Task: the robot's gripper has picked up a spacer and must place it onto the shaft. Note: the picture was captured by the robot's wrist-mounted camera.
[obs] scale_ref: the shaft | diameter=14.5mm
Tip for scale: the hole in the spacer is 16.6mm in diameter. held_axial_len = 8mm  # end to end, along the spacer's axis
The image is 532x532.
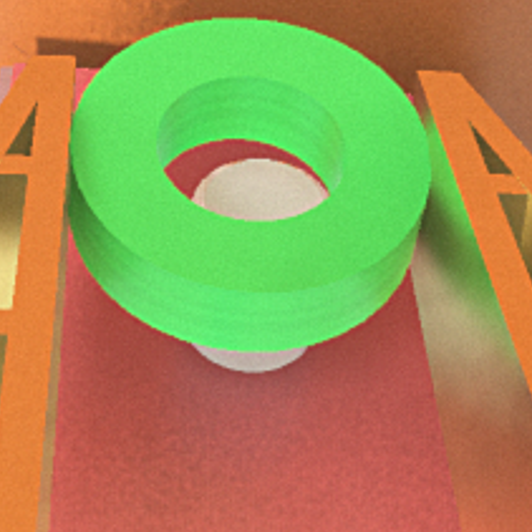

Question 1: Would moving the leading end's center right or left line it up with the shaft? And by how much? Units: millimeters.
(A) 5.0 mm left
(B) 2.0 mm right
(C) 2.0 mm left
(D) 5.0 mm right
B
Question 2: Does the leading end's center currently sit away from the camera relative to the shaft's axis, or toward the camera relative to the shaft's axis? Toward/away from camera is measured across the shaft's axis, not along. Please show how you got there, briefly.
Leading end at [242, 208], shaft at [264, 205]
Gap along the axis ≈ 13.2 mm
Pushed straight on, it lands at [230, 297]
Its miss has a component of 95.6 px toward the camera
Scale that way ≈ 8.15 px/mm
Offset = 95.6 / 8.15 = 11.7 mm
=> Toward
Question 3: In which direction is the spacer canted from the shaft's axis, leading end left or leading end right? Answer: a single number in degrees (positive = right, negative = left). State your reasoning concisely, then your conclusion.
Leading end at [242, 208]
10 mm back along its center line: [253, 134]
If it were straight, that would be at [252, 133]
The difference has a component of 0.8 px right
At about 11.67 px/mm, that's 0.8 / 11.67 = 0.1 mm
Its rear end leans asin(0.1 / 10) = 1° that way, so its leading end points left
=> -1
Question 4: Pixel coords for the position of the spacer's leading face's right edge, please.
[415, 234]
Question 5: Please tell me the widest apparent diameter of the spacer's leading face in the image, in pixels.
349
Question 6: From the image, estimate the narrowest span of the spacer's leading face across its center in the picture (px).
270
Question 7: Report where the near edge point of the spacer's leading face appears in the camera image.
[221, 351]
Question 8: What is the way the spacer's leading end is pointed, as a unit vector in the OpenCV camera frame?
[-0.07, 0.72, 0.69]
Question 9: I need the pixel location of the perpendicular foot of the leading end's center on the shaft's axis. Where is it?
[277, 116]
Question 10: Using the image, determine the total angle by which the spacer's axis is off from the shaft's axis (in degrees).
0
